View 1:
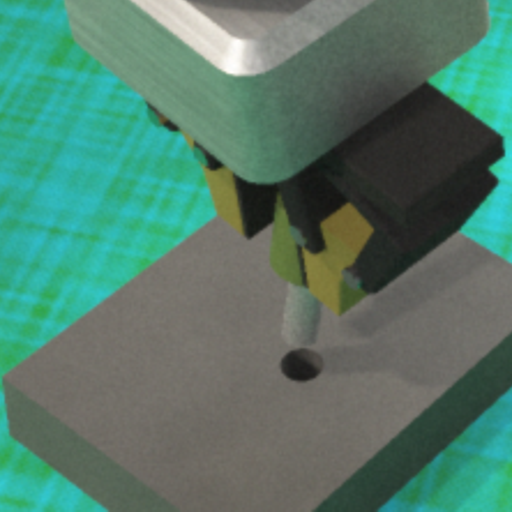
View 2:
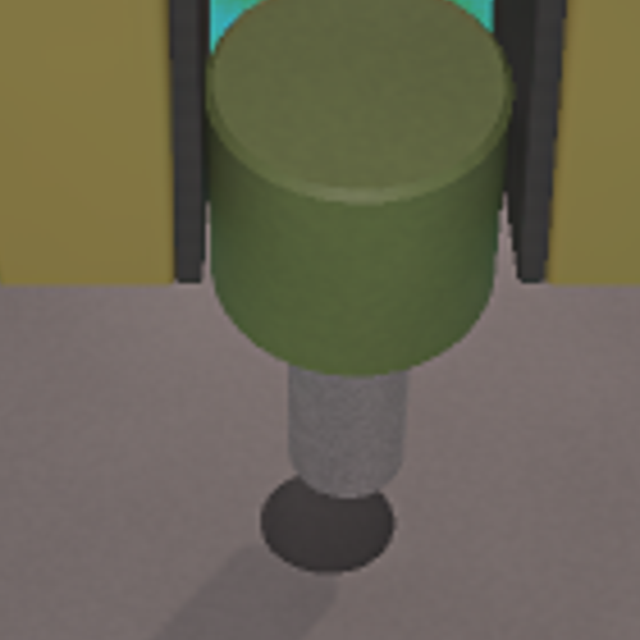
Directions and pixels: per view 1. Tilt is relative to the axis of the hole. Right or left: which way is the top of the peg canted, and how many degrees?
Right, 7 degrees

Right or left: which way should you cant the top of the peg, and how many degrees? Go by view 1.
Left, 7 degrees

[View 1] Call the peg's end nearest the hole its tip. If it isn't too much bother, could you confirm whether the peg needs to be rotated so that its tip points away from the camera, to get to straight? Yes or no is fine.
Yes

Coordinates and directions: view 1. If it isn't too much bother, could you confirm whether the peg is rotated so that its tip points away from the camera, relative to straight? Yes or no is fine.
No

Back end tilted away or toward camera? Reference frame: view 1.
away

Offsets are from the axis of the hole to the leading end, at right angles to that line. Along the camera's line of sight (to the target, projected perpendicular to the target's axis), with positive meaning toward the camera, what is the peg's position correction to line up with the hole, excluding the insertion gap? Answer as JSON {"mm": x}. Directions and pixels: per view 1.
{"mm": 1.2}

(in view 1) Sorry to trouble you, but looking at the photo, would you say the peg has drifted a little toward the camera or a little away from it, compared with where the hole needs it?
away
